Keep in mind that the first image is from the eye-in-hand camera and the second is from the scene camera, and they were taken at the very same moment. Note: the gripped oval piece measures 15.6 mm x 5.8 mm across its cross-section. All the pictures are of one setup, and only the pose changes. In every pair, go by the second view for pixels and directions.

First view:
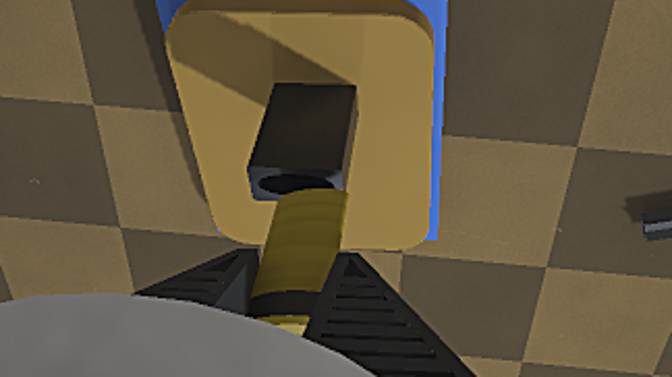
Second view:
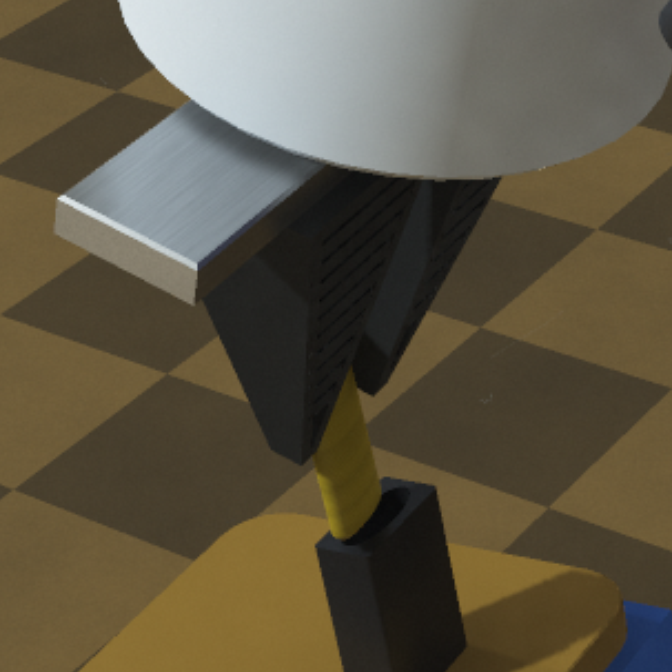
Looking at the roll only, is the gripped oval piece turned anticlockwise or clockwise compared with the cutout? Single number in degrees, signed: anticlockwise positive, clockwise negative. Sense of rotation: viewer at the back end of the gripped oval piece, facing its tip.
15
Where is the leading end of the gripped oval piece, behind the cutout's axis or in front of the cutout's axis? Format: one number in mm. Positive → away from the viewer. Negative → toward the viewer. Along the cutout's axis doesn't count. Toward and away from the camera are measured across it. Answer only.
-3.2
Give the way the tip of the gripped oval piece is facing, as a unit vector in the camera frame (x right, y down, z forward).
[0.18, 0.90, 0.40]
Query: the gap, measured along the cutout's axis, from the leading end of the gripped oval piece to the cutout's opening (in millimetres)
2.6 mm

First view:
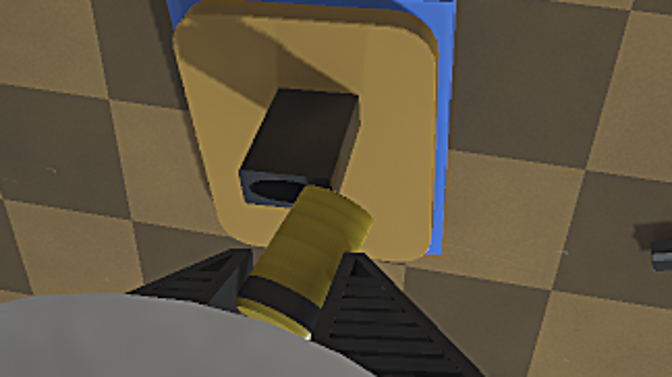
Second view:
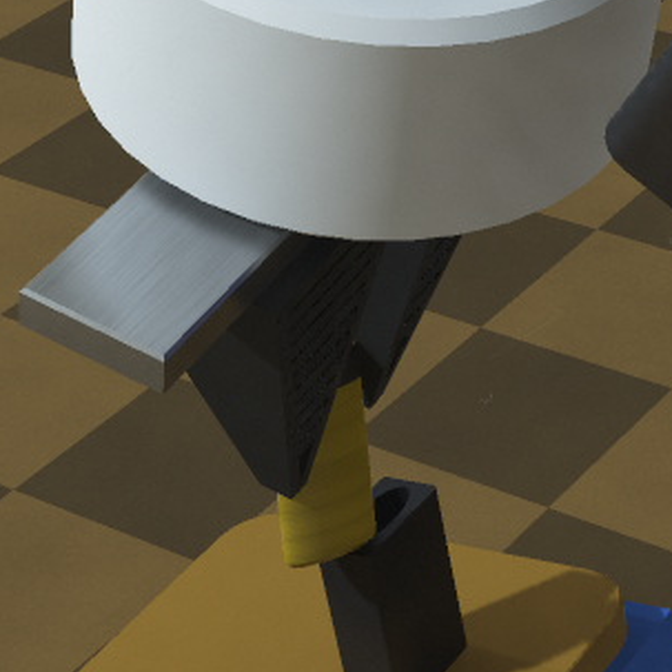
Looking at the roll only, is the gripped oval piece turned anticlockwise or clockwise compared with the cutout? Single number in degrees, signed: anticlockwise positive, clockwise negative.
-20
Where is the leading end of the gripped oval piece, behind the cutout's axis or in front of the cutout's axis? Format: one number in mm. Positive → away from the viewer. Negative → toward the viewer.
-9.2
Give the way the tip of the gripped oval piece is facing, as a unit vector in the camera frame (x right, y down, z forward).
[0.07, 0.95, 0.31]
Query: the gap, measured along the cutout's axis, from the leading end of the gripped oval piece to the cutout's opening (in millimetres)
1.2 mm

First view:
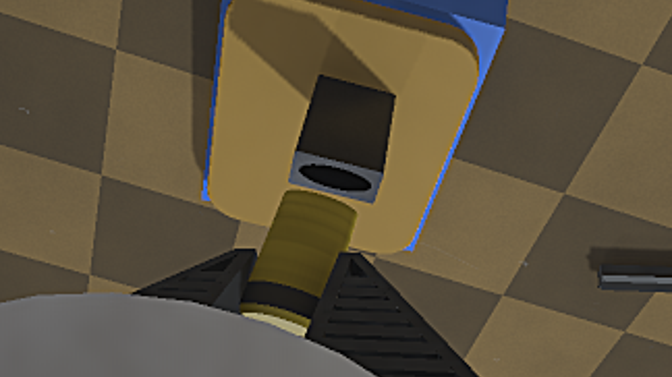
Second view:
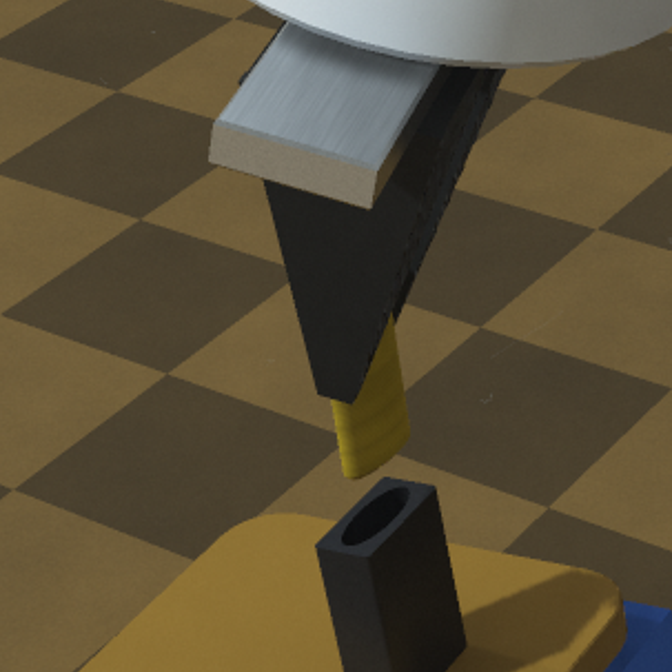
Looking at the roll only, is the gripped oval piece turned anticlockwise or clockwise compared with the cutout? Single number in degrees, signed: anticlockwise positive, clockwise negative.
-1
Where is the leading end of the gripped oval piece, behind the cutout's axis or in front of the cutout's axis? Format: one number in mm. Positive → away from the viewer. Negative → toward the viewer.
0.4
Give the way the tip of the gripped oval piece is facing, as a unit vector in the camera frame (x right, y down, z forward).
[0.12, 0.91, 0.40]
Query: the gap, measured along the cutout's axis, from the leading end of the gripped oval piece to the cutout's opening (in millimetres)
9.1 mm

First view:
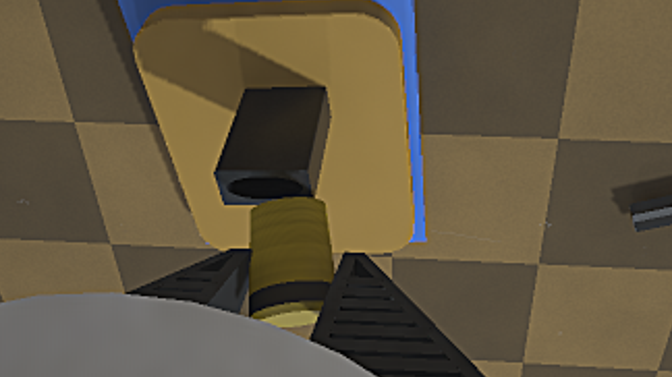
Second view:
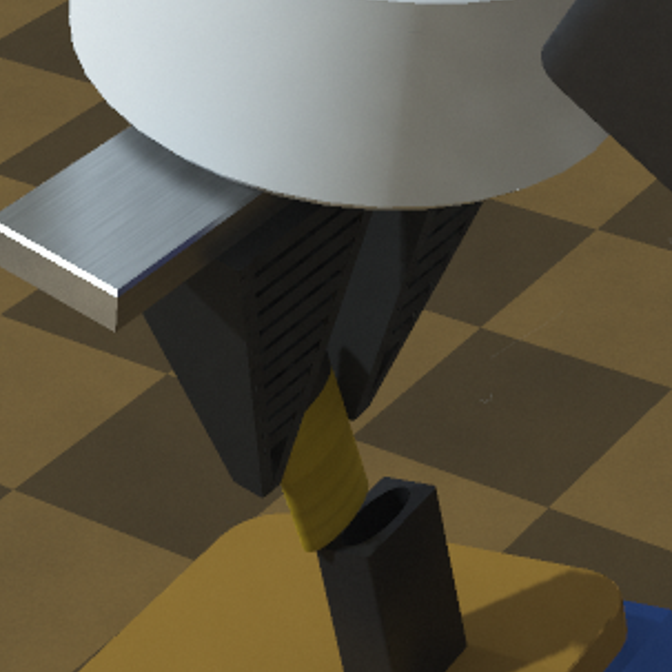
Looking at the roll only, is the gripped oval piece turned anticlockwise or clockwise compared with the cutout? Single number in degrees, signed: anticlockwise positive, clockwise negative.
-3
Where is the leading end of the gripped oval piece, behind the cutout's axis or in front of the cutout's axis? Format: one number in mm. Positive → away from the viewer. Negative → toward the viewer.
-1.2
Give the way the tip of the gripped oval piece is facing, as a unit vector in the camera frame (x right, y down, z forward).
[0.17, 0.74, 0.65]
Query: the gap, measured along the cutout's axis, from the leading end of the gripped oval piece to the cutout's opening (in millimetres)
1.6 mm

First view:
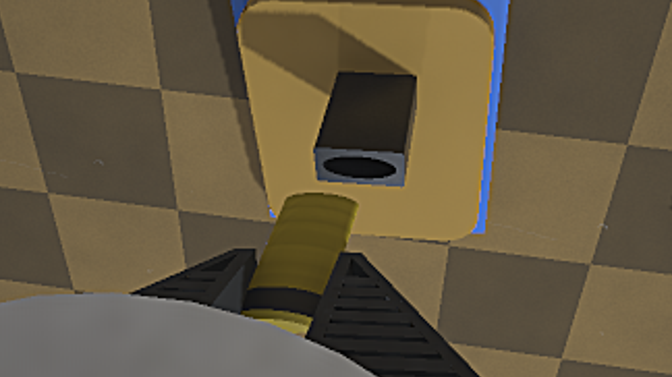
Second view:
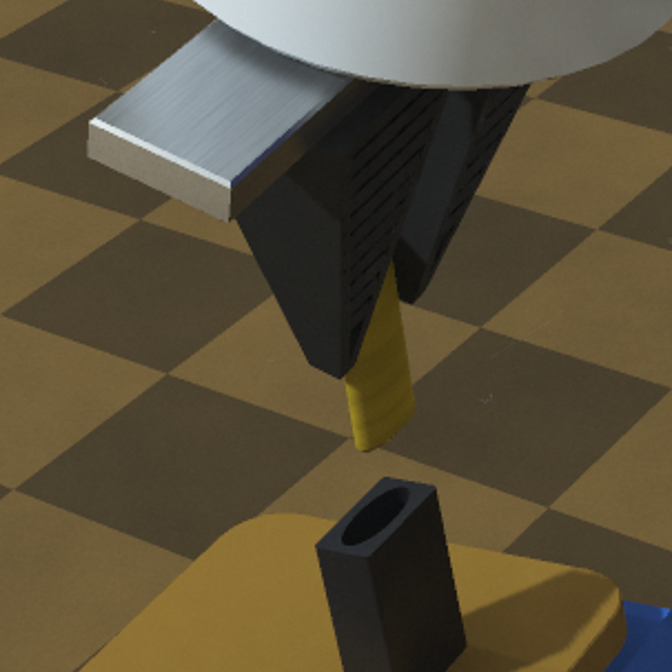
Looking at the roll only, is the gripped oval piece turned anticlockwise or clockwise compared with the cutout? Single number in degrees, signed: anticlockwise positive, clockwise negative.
5
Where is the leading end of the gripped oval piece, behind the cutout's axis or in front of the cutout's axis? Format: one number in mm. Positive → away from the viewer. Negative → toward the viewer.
4.0
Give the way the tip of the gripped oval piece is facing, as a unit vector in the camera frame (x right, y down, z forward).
[0.12, 0.91, 0.41]
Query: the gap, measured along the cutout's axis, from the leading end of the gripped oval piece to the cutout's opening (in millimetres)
11.3 mm

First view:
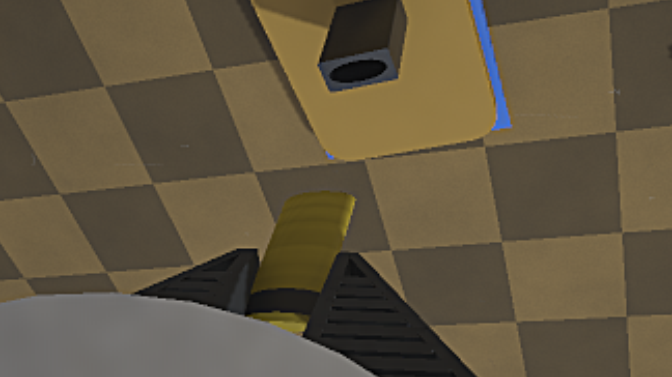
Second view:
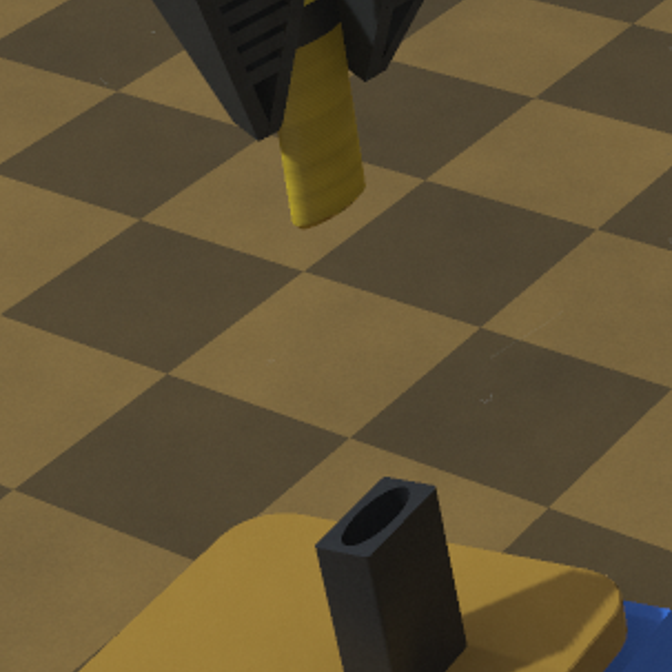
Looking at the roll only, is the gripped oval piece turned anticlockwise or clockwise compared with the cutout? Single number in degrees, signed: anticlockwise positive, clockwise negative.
-1
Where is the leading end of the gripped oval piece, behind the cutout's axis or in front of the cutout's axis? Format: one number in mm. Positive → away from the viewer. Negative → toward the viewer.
-3.4
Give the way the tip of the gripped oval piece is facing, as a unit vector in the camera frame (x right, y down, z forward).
[0.11, 0.91, 0.40]
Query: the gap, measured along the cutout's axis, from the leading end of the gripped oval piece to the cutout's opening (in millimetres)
51.4 mm
